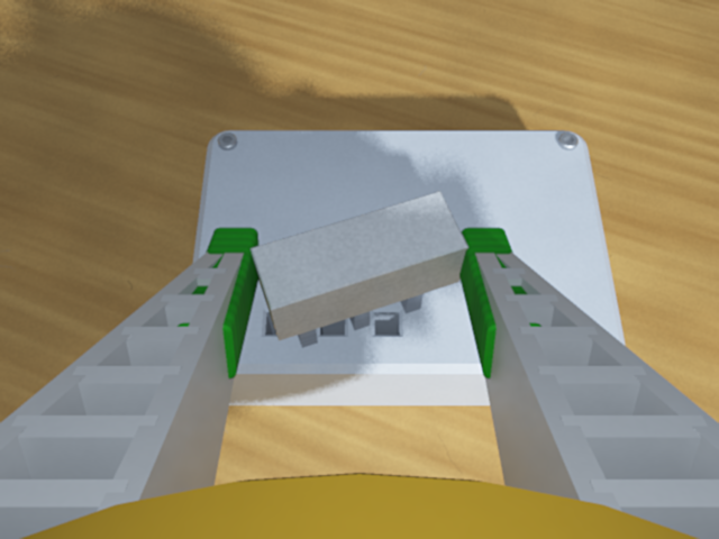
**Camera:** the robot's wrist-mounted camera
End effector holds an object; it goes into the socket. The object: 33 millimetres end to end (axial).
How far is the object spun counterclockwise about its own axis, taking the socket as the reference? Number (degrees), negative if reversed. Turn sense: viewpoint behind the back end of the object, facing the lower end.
+20
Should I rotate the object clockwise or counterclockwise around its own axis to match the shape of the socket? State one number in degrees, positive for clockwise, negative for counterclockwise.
+20
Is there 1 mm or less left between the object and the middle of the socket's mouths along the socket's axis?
Yes
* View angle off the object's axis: 24 degrees
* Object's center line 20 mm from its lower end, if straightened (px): (359, 279)
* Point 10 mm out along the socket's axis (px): (331, 302)
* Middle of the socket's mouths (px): (332, 322)
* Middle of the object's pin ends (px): (359, 321)
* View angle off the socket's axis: 24 degrees
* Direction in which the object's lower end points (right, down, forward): [0.00, 0.47, 0.88]
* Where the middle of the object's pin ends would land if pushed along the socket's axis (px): (359, 322)
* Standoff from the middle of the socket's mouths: 0.5 mm
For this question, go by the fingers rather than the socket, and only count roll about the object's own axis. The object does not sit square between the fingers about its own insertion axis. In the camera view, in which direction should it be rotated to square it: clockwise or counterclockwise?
Clockwise
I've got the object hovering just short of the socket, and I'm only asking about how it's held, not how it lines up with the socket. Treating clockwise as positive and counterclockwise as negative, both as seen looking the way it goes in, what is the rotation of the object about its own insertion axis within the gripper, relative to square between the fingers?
-20°
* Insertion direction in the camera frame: [0.00, 0.47, 0.88]
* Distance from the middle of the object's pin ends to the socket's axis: 5.9 mm
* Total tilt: 0 degrees
